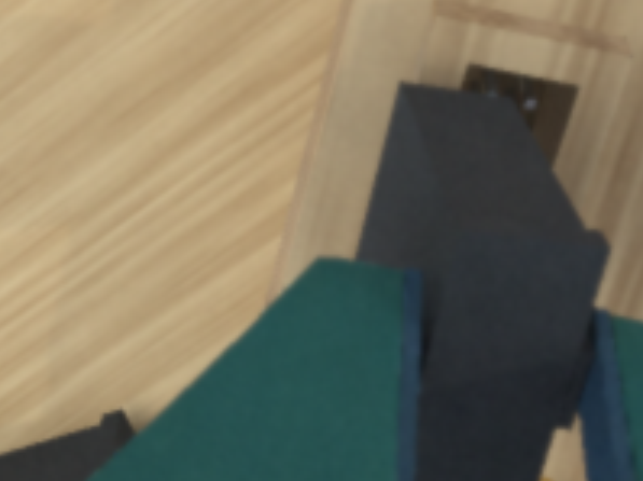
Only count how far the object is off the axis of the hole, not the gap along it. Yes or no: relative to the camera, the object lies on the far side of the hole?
No
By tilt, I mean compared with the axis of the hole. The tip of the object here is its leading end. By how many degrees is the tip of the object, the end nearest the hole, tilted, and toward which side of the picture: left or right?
8° to the left
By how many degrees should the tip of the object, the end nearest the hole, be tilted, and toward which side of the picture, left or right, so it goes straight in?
8° to the right
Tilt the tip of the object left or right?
Right
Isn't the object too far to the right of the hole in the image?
No
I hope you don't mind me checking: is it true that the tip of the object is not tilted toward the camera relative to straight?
Yes
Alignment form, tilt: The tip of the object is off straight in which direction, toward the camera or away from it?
The tip is off straight by 4° away from the camera.
